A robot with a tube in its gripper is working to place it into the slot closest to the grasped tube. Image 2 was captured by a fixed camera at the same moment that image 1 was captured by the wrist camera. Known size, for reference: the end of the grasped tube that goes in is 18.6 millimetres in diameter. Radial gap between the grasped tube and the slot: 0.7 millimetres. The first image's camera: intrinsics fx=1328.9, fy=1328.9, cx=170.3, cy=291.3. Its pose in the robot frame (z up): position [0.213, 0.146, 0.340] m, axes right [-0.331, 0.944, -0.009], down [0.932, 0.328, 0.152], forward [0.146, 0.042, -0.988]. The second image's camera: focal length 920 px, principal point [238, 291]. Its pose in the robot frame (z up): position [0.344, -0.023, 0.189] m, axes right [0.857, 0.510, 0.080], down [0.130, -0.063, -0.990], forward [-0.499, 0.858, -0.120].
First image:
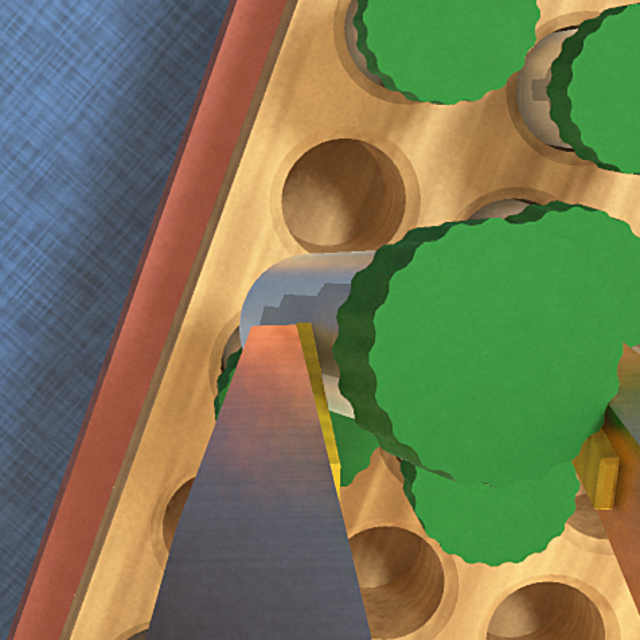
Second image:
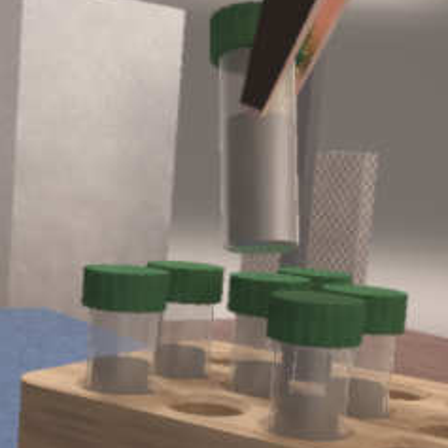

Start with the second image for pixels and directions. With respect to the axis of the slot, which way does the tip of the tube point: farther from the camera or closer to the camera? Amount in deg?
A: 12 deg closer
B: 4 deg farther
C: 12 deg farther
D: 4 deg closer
A

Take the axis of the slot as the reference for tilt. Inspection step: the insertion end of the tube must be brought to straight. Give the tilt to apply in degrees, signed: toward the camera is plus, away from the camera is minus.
-12°

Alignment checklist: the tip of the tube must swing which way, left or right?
left

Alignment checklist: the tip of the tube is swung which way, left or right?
right

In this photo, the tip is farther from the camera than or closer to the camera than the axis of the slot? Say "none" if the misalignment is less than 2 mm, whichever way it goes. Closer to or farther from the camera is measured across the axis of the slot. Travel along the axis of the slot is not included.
closer

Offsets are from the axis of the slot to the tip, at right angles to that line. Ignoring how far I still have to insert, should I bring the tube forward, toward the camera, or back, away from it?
I should bring it back.
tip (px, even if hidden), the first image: [308, 326]
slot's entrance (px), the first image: [345, 202]
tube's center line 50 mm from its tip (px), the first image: [463, 348]
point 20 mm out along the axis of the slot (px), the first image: [362, 213]
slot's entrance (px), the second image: [206, 404]
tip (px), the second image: [260, 249]
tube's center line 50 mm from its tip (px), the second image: [256, 49]
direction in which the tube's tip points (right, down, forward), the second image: [0.02, 1.00, -0.09]
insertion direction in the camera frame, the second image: [-0.08, 0.99, 0.12]
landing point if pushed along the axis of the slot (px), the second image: [246, 419]
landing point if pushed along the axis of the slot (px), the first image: [283, 279]
